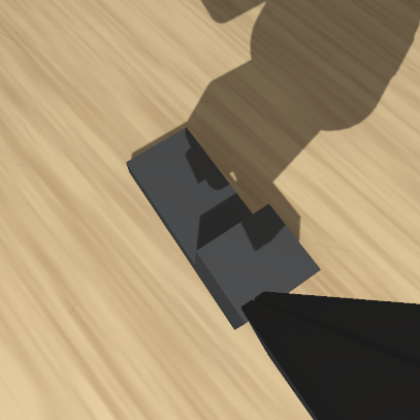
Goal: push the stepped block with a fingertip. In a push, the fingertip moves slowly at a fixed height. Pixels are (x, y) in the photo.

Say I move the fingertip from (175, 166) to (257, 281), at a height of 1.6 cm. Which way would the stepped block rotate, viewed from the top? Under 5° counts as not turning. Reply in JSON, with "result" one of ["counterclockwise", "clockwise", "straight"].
{"result": "straight"}
